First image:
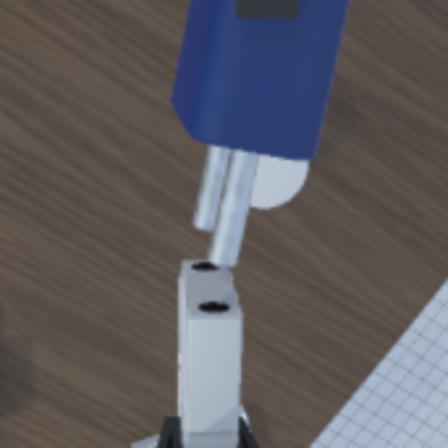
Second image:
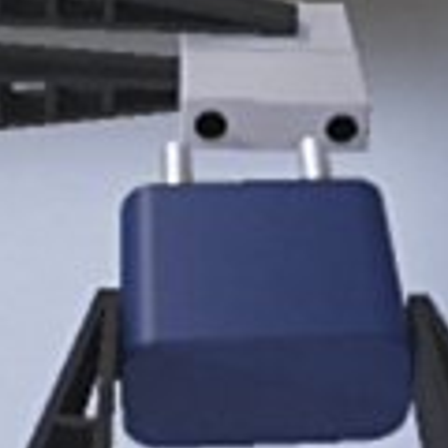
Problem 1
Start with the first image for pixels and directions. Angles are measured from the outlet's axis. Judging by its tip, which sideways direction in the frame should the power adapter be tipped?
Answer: Right
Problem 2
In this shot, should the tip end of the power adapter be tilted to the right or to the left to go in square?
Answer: It should be tilted to the right.
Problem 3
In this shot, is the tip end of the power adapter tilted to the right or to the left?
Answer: It's tilted to the left.
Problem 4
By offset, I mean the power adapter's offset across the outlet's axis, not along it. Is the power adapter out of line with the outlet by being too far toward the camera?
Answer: Yes
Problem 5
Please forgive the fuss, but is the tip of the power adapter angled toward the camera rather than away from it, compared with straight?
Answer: Yes
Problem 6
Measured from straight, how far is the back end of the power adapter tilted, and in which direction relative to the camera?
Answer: 2°, away from the camera
